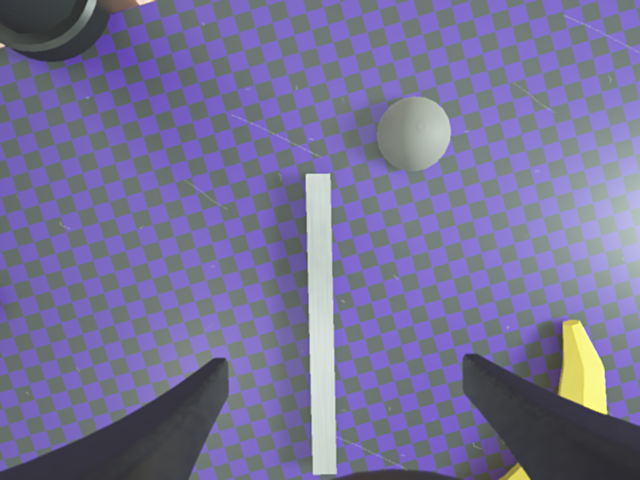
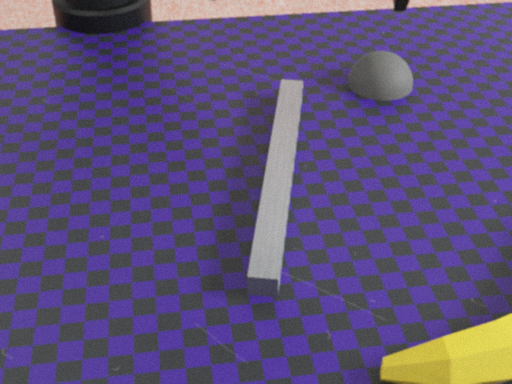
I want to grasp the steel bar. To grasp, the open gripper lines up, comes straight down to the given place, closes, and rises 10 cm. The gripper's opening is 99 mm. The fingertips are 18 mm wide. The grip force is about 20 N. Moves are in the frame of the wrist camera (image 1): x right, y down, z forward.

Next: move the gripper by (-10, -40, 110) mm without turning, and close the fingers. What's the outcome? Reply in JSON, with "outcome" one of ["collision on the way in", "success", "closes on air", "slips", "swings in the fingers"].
{"outcome": "success"}

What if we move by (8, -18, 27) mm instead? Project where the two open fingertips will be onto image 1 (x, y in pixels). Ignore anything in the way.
(258, 321) and (458, 317)

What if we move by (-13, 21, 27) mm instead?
(214, 399) and (414, 395)

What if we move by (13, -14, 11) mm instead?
(263, 335) and (481, 332)

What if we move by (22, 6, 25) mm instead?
(286, 371) and (488, 368)

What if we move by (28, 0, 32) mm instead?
(299, 354) and (494, 351)

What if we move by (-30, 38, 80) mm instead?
(211, 390) and (367, 388)

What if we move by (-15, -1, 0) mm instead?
(192, 374) and (426, 370)
